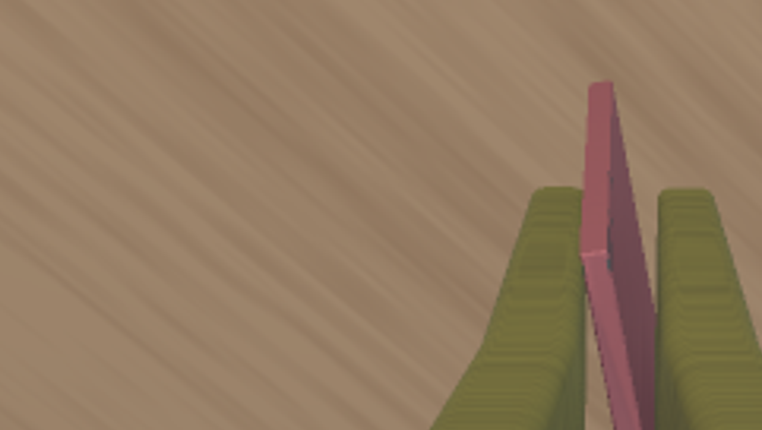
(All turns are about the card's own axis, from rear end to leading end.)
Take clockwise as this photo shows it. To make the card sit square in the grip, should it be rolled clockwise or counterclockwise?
Clockwise
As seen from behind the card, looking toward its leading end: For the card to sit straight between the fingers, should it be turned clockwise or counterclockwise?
Clockwise
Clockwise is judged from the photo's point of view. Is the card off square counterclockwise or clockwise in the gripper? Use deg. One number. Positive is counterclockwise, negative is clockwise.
10
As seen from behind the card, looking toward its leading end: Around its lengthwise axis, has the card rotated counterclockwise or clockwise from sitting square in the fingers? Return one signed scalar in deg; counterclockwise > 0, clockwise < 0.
10
